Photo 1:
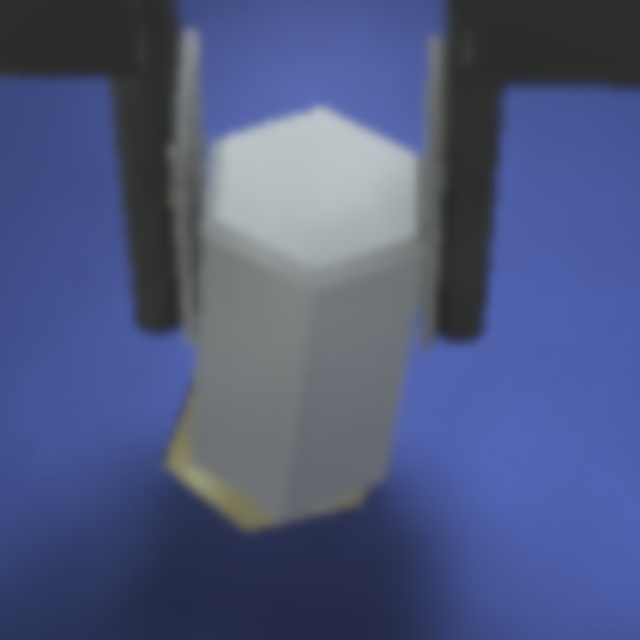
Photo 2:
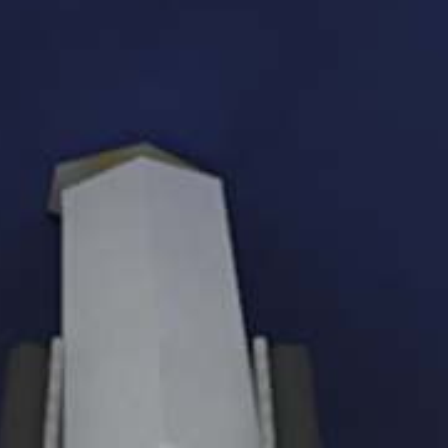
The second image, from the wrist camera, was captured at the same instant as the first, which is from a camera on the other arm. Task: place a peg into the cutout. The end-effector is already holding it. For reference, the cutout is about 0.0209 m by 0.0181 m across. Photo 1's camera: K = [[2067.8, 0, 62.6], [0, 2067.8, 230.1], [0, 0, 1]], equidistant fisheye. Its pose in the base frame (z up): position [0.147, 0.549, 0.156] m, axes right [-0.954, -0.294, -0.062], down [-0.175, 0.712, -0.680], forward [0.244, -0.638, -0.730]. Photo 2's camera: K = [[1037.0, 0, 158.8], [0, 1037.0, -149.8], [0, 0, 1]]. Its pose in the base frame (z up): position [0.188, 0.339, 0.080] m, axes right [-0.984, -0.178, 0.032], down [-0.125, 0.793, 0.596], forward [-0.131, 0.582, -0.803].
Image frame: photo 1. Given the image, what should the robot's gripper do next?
Swing the peg's tail end 3.0° left, pivoting on its leading end. Twist it 10.3° clockwise, as seen from its tail end. Move the peg 1 mm left. Then slide it straight in.
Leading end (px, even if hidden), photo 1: (289, 434)
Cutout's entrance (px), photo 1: (275, 437)
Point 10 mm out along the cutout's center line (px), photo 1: (276, 366)
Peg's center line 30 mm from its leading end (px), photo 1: (316, 199)
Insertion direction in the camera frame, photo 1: [0.06, 0.68, 0.73]
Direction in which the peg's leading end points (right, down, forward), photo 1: [0.01, 0.68, 0.73]
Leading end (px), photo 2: (141, 204)
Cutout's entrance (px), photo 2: (130, 200)
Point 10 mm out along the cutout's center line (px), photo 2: (131, 282)
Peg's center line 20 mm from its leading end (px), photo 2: (155, 380)
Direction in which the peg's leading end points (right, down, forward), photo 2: [-0.08, -0.59, 0.81]
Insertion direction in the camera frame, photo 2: [-0.03, -0.60, 0.80]
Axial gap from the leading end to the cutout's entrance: 1 mm
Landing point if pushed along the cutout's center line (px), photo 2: (141, 200)
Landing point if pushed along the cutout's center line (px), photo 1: (289, 437)

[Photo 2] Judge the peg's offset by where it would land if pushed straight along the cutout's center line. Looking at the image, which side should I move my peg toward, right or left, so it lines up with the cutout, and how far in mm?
Left, 1 mm

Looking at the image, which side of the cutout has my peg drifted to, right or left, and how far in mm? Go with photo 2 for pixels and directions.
Right, 1 mm

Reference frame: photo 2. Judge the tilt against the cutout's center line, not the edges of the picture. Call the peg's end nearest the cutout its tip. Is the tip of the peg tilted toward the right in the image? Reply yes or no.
no

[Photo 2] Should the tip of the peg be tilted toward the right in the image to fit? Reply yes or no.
yes
